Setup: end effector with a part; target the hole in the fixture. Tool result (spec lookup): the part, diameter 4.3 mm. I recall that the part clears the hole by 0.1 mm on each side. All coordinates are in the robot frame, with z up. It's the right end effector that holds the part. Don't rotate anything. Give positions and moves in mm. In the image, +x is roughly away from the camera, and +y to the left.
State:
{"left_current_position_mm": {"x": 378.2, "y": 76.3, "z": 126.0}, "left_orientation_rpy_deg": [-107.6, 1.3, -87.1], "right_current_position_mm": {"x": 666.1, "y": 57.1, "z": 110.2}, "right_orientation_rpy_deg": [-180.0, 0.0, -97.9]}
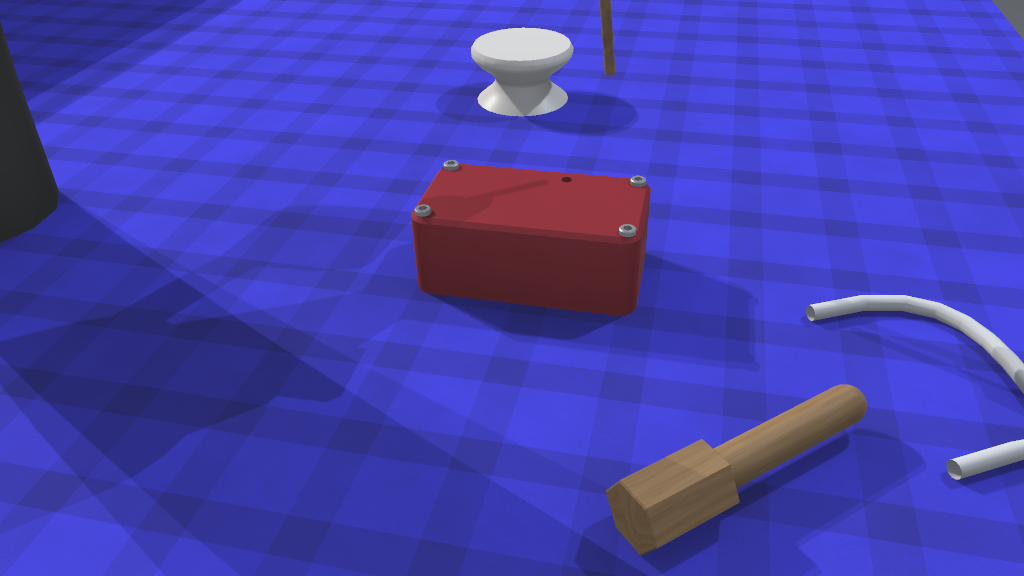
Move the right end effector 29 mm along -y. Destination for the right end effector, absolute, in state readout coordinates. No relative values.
{"x": 666.1, "y": 28.1, "z": 110.2}

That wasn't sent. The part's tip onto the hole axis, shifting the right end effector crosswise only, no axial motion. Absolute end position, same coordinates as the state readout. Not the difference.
{"x": 652.2, "y": 73.8, "z": 110.2}
